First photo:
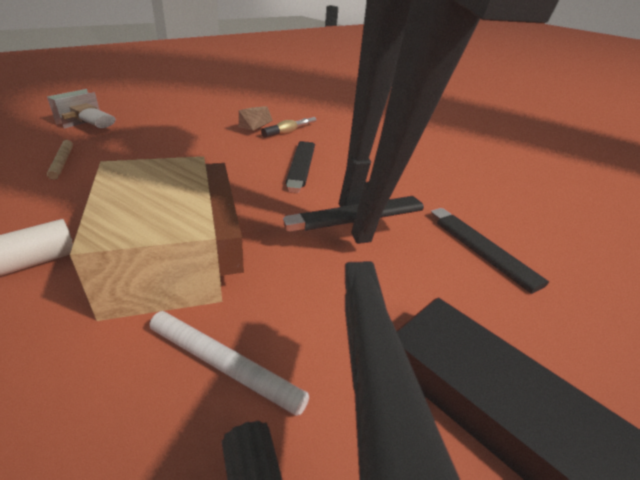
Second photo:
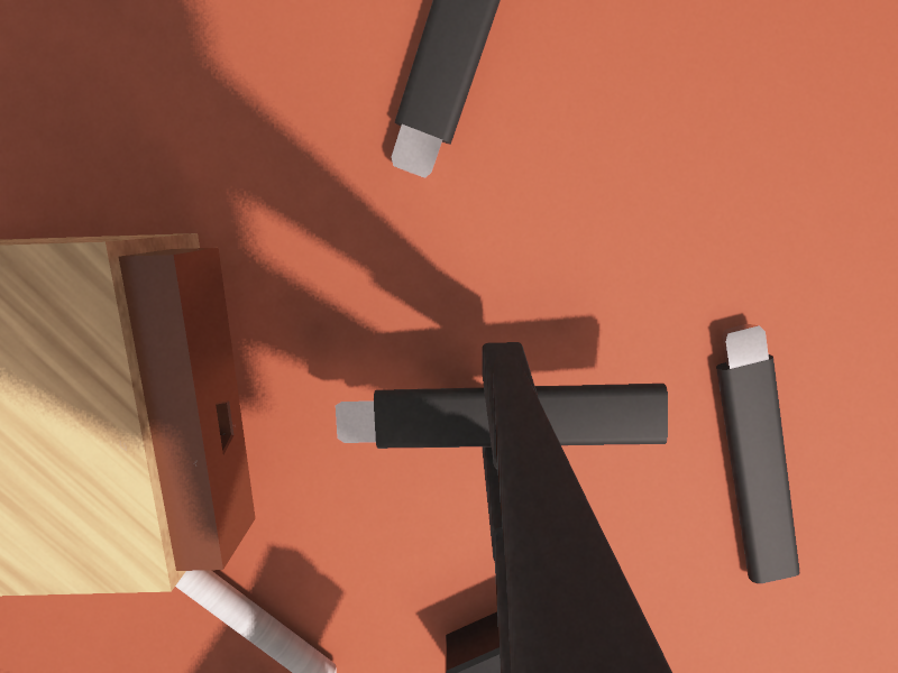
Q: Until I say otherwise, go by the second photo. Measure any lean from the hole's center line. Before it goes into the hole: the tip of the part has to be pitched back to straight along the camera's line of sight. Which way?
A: Toward the lens
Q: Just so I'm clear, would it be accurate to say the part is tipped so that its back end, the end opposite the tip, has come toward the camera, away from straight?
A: Yes
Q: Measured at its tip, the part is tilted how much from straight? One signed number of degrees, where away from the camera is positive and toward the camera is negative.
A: +4°
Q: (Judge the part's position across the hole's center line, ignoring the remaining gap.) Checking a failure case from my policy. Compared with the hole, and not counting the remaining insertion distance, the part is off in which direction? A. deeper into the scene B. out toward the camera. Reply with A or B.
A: A
